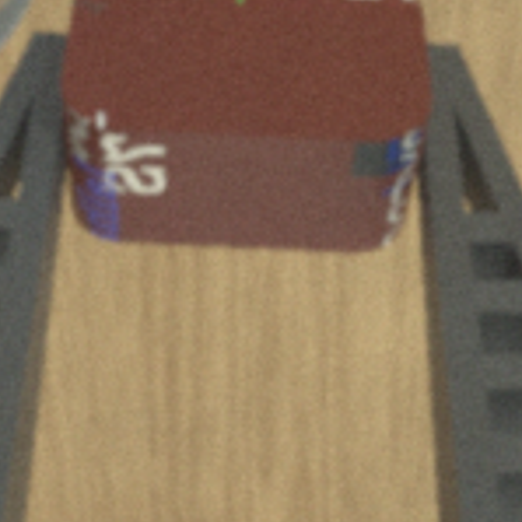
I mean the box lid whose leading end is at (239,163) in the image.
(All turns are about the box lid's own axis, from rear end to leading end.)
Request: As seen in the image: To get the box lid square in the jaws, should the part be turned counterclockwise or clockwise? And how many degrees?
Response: 0 degrees
